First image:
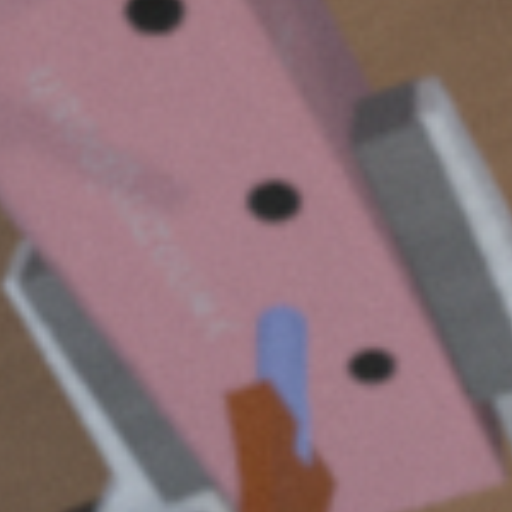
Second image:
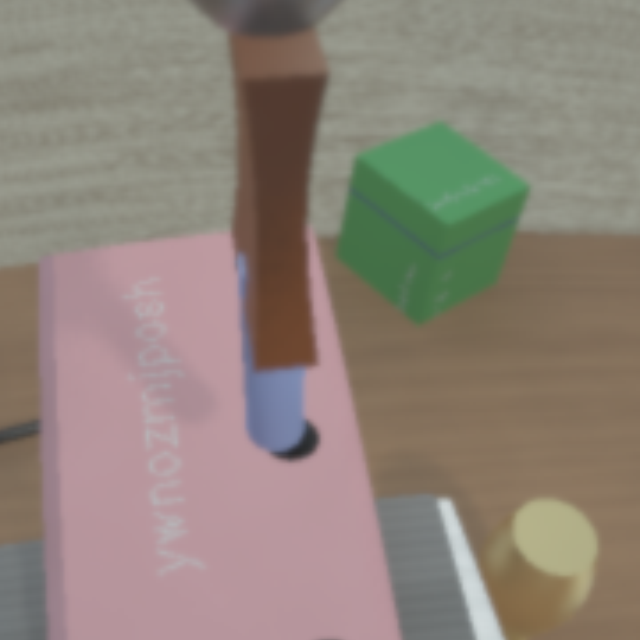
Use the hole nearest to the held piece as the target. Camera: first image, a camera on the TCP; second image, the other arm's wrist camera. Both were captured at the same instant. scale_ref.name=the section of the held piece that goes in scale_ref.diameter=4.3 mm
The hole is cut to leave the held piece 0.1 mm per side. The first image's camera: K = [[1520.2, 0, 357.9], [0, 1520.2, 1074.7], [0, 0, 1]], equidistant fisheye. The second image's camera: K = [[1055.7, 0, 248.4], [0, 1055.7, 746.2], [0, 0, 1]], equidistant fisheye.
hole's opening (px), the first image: [274, 202]
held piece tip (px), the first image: [281, 323]
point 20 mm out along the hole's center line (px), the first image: [273, 342]
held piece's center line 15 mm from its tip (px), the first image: [281, 439]
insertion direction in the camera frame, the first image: [-0.03, -0.92, 0.38]
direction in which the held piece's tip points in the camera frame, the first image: [-0.03, -0.92, 0.38]
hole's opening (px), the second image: [291, 438]
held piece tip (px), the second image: [274, 429]
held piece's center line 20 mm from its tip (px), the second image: [271, 236]
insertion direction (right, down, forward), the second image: [0.03, 0.33, 0.94]
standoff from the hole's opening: 9.7 mm
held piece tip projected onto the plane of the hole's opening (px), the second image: [275, 498]
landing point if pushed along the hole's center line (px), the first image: [281, 258]

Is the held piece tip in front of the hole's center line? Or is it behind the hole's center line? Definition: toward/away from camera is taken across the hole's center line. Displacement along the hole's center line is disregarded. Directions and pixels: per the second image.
in front

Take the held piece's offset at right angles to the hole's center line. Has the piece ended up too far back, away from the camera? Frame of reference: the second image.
No
